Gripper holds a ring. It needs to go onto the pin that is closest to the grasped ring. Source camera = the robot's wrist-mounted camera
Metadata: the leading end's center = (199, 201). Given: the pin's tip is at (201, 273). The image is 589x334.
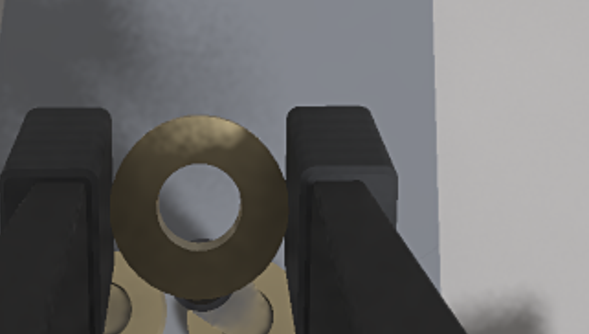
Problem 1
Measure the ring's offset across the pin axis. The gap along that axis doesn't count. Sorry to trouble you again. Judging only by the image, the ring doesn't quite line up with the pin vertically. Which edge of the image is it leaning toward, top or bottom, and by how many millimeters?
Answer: Top, 5.8 mm

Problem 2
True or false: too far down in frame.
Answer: False

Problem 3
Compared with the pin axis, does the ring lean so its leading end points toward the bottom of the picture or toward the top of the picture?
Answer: up

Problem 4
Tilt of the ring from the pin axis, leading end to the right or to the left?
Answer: left

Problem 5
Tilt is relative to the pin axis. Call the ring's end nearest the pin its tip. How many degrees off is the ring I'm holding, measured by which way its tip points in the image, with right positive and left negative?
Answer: -7°

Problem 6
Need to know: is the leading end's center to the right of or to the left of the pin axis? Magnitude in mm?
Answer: right, 0.7 mm

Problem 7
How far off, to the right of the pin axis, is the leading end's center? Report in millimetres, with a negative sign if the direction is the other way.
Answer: 0.7

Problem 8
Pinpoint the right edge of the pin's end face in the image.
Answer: (231, 273)

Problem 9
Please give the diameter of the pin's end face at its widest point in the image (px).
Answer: 61 px

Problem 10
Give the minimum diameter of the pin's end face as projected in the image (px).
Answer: 58 px

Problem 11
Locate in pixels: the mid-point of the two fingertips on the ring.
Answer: (199, 190)

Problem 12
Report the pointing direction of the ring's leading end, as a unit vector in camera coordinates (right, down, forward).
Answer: [-0.03, 0.11, 0.99]

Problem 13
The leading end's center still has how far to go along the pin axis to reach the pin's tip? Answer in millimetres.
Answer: Hard to tell when looking along the axis: roughly 2 to 14 mm. A side view would settle it.

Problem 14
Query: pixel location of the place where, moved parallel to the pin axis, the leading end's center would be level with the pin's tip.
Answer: (208, 214)
